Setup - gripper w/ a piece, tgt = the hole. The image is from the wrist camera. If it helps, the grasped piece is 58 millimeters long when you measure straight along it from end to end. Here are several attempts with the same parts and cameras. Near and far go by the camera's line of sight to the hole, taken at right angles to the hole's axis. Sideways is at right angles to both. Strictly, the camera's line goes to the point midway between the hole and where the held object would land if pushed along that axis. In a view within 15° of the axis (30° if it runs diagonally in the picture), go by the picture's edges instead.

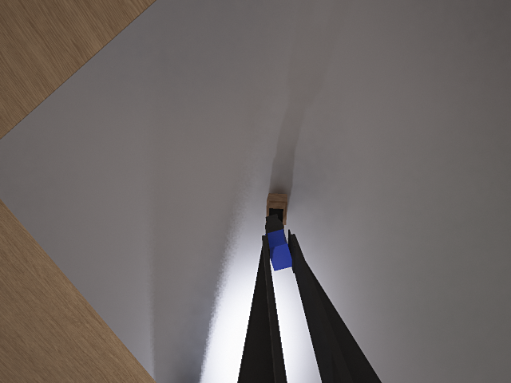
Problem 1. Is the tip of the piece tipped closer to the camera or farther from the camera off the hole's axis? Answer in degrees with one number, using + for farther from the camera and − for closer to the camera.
-3.4

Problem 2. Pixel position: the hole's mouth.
(275, 217)

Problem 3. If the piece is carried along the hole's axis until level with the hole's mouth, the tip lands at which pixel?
(273, 221)

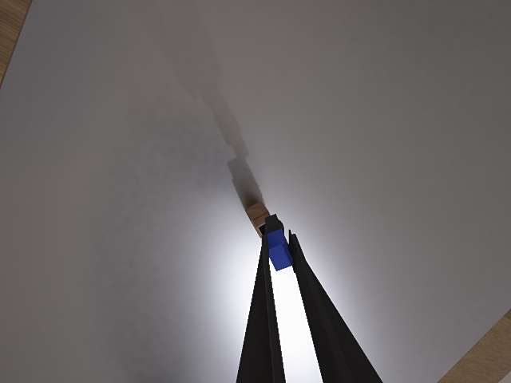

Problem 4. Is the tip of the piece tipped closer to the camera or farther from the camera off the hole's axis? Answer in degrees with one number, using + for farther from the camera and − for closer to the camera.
8.8

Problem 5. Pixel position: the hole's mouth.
(268, 230)

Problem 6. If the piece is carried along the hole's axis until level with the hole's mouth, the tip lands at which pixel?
(272, 221)

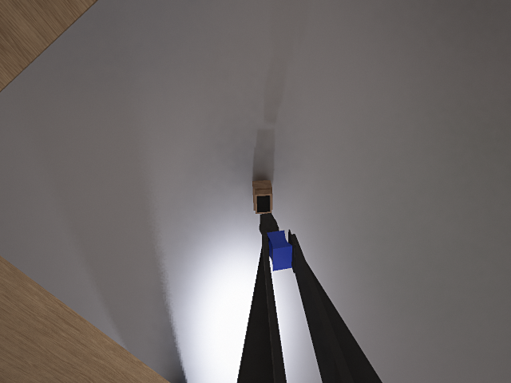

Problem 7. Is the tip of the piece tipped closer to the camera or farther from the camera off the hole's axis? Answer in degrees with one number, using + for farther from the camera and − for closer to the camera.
-5.1

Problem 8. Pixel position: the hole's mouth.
(263, 204)

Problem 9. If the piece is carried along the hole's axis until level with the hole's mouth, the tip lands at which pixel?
(264, 211)

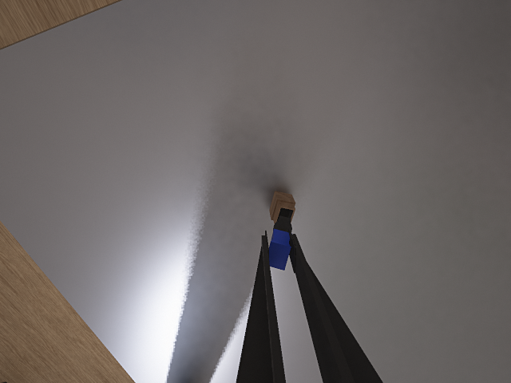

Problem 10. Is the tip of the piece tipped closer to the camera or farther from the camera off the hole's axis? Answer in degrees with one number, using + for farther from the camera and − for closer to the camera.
6.6

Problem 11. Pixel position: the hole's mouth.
(284, 216)

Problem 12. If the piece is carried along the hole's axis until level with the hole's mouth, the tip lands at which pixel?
(280, 215)

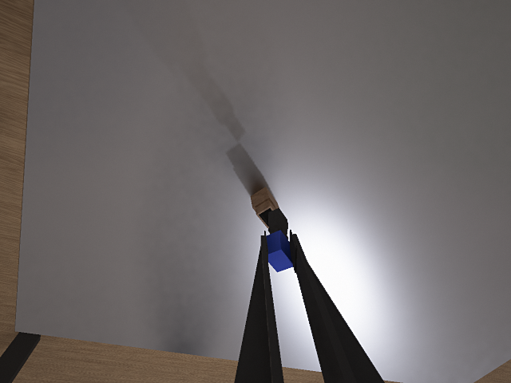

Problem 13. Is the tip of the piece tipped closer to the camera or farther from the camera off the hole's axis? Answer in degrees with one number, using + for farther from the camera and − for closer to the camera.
-2.5

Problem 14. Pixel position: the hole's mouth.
(269, 217)

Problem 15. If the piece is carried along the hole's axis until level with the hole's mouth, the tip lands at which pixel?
(275, 209)

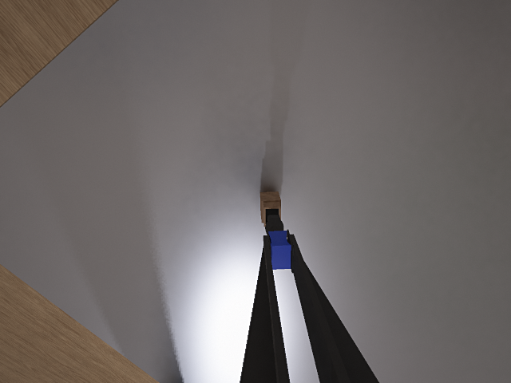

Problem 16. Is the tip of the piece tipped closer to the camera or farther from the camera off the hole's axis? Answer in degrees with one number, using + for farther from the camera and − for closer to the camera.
0.0

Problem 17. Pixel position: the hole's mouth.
(272, 217)

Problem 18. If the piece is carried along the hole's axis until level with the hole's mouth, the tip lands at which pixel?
(272, 217)

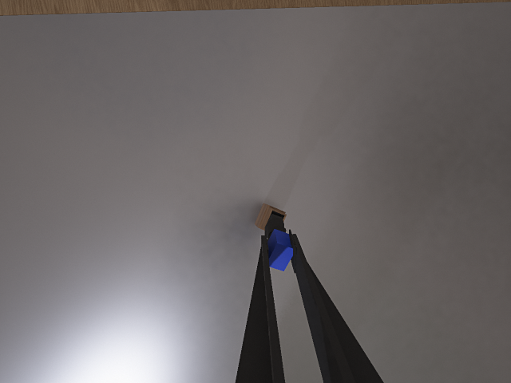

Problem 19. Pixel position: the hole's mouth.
(274, 221)

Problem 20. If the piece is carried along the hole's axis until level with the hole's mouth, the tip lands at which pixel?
(272, 221)

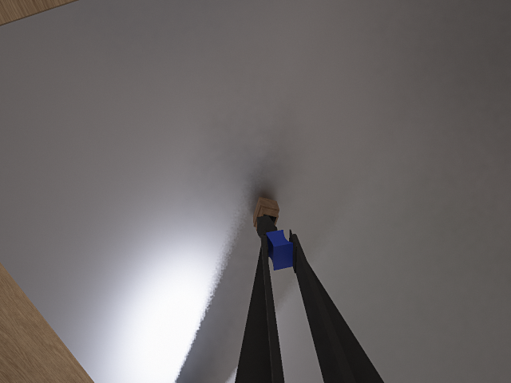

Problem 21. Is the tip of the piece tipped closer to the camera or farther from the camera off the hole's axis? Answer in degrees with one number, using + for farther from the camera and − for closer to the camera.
-3.0

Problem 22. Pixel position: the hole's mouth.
(267, 223)

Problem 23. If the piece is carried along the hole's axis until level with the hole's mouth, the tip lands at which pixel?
(261, 219)
